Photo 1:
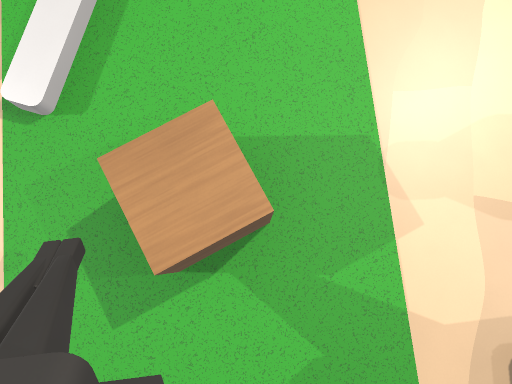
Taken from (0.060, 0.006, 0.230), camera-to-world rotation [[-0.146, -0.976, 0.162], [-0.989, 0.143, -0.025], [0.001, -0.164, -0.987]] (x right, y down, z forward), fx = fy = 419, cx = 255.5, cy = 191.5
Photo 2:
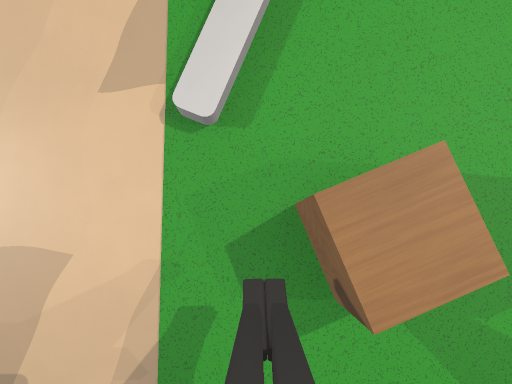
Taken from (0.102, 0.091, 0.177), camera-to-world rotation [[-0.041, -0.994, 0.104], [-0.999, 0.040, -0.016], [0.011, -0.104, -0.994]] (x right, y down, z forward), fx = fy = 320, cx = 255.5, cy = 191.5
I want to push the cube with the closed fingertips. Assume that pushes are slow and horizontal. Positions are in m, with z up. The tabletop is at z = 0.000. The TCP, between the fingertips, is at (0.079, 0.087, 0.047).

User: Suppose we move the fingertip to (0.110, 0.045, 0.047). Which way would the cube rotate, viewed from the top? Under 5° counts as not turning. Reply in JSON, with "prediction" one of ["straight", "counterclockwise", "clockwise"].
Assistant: {"prediction": "clockwise"}

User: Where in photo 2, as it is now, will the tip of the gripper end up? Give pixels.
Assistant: (363, 201)

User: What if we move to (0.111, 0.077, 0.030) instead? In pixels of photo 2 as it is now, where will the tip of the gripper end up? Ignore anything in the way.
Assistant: (281, 206)

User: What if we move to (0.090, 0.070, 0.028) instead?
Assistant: (299, 250)

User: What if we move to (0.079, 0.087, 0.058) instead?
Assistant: (264, 290)

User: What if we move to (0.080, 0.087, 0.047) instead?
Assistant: (263, 282)

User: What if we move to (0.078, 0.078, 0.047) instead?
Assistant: (286, 285)

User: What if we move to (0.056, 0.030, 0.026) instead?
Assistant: (387, 322)
